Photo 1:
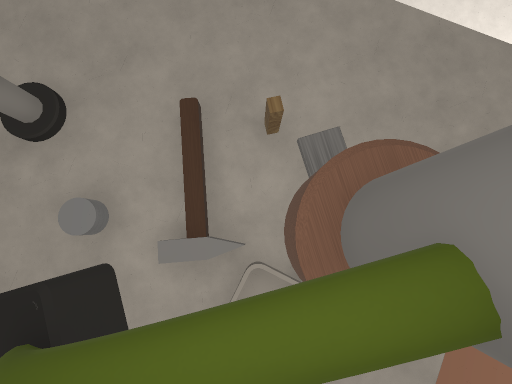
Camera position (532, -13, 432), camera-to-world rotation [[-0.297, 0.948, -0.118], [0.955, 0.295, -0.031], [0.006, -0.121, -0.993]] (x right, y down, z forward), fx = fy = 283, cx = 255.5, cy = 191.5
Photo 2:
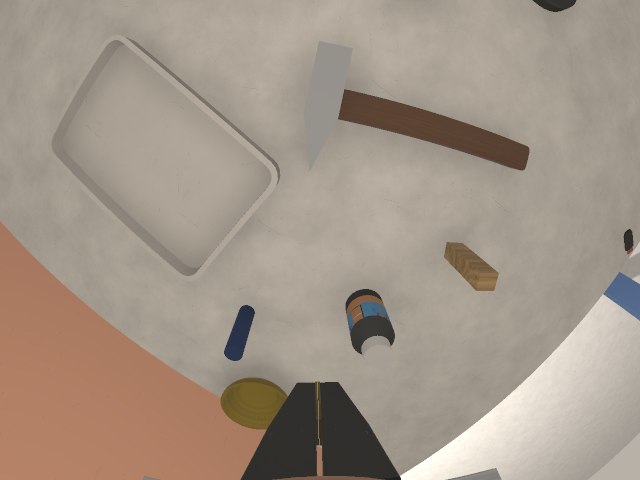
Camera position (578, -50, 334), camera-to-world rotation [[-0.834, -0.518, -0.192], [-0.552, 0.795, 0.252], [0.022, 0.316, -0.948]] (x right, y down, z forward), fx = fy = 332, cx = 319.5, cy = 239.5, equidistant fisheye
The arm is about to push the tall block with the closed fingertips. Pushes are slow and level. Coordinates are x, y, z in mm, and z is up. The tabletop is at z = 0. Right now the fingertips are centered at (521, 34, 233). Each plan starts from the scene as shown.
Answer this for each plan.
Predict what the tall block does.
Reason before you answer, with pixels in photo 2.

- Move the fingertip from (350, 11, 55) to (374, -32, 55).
Center of mass: (468, 264)
Path: (462, 313) to (473, 270)
The push is 55 mm up, and the edge of the base is 9 mm past the center of mass.
Tipping takes table friction over about 0.2, and most tables have more.
Answer: It starts to tip over.

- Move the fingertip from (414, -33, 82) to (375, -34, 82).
Center of mass: (468, 264)
Path: (458, 260) to (486, 280)
The push is 82 mm up, and the edge of the base is 12 mm past the center of mass.
Tipping takes table friction over about 0.1, and most tables have more.
Answer: It starts to tip over.
